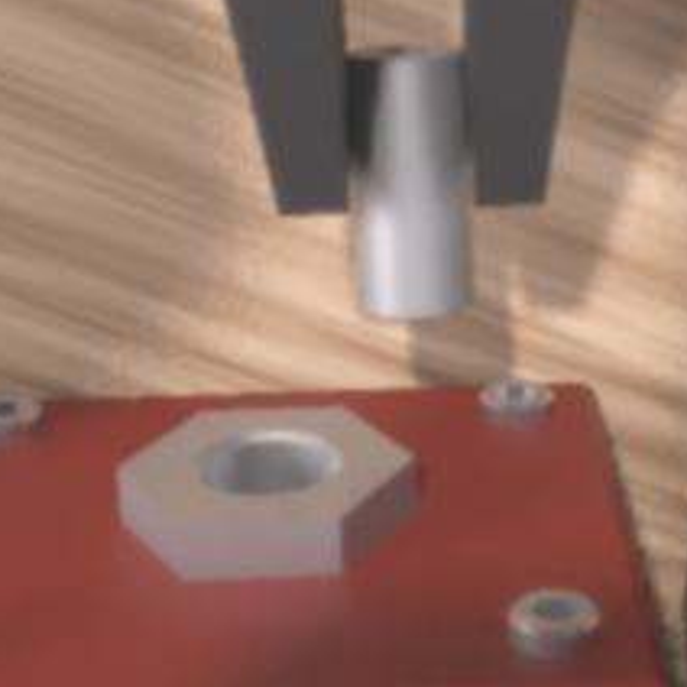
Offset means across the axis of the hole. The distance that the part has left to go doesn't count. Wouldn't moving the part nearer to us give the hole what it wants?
Yes
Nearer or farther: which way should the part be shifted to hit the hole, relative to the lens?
Nearer
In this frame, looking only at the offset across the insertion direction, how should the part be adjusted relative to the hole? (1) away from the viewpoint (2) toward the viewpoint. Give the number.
2
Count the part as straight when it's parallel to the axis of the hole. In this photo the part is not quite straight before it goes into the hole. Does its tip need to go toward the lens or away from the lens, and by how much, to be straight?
Away from the lens, 7°
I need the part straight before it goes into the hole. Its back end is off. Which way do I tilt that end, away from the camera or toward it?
Toward the camera.
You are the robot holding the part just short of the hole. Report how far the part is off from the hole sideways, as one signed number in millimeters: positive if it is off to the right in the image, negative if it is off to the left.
+9 mm
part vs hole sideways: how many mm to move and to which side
9 mm, left
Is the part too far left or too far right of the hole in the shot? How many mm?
Right, 9 mm
